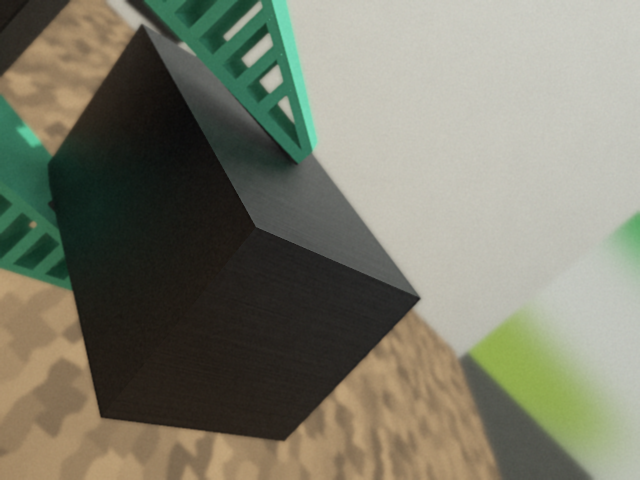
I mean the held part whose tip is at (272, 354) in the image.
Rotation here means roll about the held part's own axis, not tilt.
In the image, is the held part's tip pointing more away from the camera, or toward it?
Toward
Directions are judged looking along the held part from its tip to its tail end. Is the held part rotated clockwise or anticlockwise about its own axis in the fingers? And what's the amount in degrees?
Anticlockwise, 7.3 degrees
